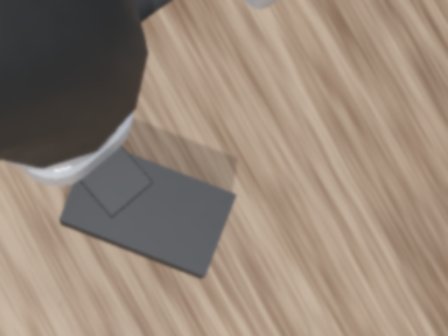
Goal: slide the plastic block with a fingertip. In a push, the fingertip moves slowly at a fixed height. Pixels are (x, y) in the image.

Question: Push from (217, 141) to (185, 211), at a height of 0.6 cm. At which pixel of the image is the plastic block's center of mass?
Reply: (147, 210)

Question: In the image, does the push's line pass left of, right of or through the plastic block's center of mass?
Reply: Right of it

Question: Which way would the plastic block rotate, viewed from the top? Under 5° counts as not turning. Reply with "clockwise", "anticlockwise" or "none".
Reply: clockwise
